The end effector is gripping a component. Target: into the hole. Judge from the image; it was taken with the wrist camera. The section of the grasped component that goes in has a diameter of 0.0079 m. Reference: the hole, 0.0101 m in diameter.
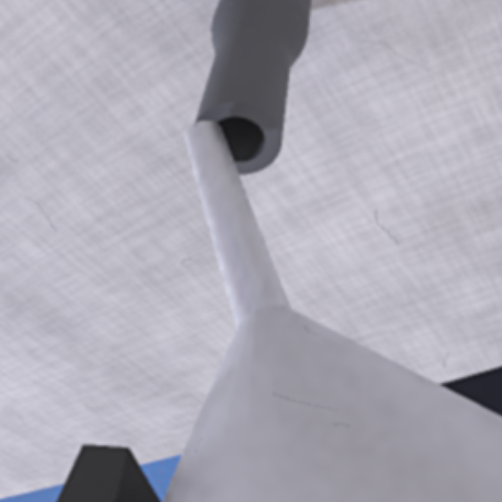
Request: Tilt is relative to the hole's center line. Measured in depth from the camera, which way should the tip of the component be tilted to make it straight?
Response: Away from the camera
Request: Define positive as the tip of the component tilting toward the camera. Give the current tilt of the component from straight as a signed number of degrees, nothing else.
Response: 3
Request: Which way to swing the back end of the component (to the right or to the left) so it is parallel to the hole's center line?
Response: left
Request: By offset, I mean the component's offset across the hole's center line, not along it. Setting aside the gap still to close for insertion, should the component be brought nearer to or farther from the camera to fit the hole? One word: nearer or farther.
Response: farther
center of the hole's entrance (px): (236, 140)
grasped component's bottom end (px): (203, 134)
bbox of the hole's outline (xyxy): [208, 116, 265, 162]
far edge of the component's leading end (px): (200, 148)
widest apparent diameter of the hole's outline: 57 px
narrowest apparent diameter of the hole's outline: 46 px
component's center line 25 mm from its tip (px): (240, 246)
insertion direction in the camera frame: [-0.03, -0.80, 0.59]
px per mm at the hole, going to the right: 5.7
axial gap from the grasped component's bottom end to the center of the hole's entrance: 2 mm
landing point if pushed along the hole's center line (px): (205, 126)
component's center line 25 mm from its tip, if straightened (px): (178, 237)
